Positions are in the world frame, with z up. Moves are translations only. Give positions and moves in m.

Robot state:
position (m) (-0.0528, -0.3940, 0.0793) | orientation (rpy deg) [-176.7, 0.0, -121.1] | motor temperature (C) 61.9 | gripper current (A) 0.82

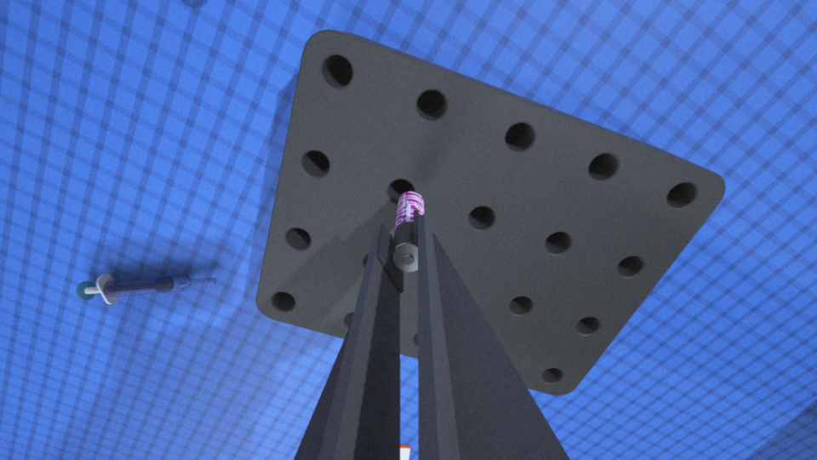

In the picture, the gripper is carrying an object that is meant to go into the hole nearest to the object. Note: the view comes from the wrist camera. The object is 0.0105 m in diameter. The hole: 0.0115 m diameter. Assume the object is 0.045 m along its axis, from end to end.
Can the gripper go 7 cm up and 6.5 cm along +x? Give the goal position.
(0.0122, -0.3940, 0.1493)
